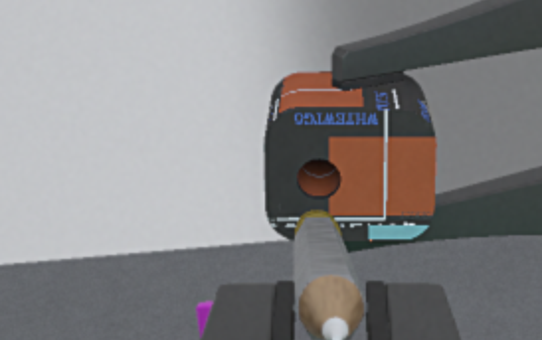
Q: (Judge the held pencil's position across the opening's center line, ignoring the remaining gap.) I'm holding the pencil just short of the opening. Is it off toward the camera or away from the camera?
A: It's off away from the camera.
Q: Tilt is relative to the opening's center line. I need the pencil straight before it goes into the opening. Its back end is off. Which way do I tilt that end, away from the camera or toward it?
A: Away from the camera.
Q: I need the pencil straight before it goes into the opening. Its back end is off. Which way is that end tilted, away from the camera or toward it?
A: Toward the camera.
